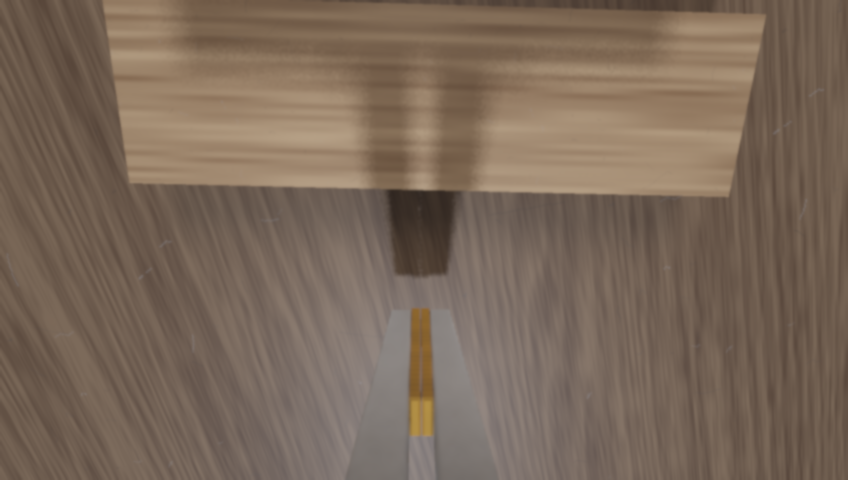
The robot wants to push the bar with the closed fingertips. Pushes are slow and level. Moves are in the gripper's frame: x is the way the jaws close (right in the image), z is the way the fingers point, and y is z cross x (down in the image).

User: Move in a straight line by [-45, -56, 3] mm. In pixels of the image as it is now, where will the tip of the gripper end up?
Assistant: [222, 99]

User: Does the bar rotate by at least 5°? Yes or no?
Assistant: Yes
